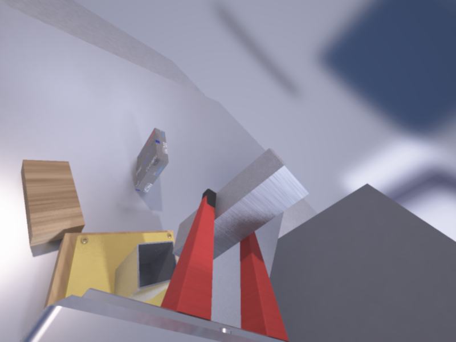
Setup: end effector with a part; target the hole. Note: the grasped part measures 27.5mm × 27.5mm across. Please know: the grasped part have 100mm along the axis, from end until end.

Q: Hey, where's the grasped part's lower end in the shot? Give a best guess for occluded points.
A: [188, 245]

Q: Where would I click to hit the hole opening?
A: [158, 261]

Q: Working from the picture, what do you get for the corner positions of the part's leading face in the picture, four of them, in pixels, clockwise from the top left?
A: [179, 226], [201, 239], [199, 266], [172, 253]

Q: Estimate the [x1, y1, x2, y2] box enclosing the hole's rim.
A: [138, 241, 178, 287]

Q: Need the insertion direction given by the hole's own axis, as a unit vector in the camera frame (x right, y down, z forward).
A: [-0.64, 0.65, 0.41]

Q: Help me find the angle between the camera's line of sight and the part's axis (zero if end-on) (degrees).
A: 49°

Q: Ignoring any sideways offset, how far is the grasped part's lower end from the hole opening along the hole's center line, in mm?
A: 29.4 mm

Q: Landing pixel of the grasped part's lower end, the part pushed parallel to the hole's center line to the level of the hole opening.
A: [171, 260]

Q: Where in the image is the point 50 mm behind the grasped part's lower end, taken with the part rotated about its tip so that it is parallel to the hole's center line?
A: [227, 212]

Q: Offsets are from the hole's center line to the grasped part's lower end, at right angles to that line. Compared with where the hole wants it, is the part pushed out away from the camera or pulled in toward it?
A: Pushed out

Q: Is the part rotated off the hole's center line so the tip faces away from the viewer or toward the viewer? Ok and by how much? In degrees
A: toward, 9°

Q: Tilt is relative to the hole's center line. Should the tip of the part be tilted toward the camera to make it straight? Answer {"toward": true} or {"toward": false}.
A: {"toward": false}

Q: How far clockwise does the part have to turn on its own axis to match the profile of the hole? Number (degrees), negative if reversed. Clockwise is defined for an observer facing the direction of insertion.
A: -27

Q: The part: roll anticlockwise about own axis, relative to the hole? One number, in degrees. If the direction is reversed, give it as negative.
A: -27
